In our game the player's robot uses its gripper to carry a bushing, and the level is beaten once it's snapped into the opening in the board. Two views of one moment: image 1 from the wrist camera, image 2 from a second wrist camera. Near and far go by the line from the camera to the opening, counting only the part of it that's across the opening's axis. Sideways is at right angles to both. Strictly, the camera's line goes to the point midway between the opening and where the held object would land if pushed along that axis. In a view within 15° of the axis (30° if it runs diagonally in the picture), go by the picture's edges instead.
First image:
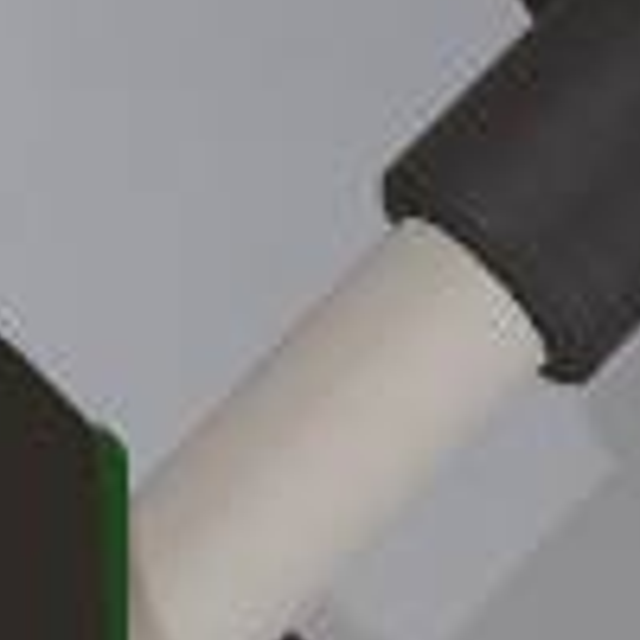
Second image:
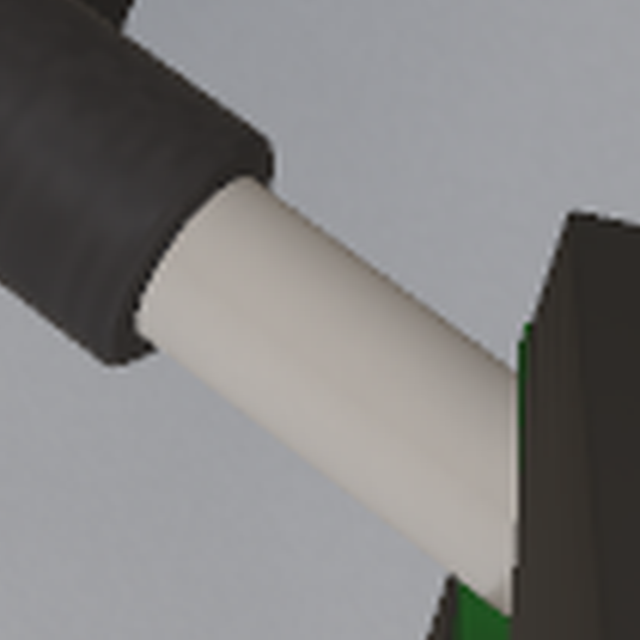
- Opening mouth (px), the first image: (475, 285)
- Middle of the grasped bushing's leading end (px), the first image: (474, 290)
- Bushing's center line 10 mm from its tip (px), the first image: (288, 480)
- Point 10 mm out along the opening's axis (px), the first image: (290, 475)
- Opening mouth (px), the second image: (194, 255)
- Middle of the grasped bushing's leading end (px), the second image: (198, 256)
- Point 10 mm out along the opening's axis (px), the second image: (391, 403)
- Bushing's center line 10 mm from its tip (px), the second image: (395, 404)
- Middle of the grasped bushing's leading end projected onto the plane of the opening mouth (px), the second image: (195, 254)
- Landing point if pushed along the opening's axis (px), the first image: (477, 287)
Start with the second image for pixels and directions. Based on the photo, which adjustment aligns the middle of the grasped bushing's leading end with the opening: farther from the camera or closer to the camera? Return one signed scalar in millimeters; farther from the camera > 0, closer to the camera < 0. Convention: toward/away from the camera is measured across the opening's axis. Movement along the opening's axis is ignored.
0.1
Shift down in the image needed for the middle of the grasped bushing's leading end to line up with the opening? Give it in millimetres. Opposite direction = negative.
0.1
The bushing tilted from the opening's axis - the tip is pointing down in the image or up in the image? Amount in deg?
0 degrees
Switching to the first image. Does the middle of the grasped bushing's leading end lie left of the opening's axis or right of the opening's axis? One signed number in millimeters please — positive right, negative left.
0.1
